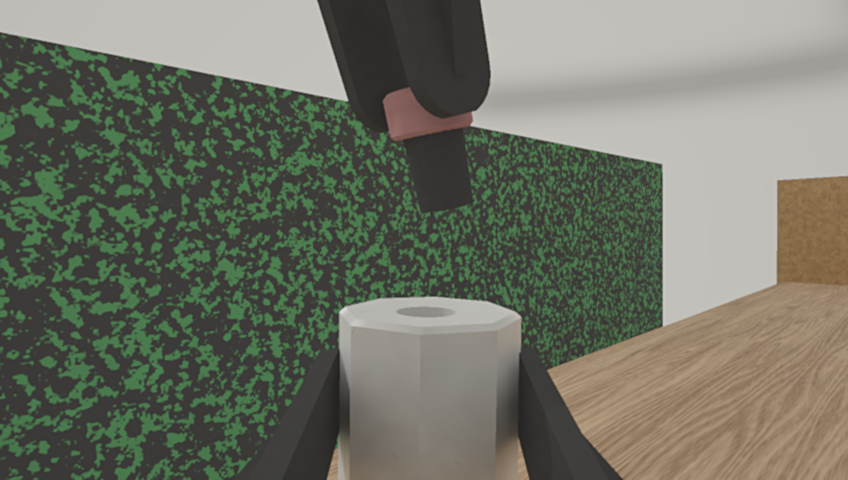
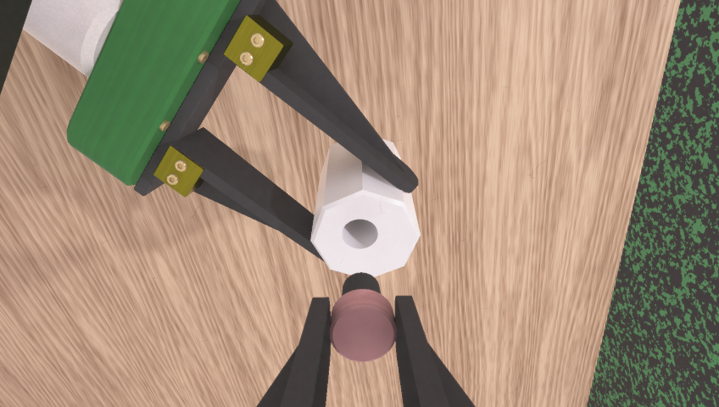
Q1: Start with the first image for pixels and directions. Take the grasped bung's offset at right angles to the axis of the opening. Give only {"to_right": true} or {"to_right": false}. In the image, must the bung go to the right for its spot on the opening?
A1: {"to_right": false}
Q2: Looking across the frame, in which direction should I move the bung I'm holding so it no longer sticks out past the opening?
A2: To the left.
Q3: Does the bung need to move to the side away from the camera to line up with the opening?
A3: No
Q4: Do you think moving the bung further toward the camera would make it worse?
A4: No
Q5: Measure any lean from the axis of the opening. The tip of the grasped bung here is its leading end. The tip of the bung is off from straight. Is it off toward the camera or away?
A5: away
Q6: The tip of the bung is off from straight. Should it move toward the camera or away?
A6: toward
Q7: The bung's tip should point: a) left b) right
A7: a
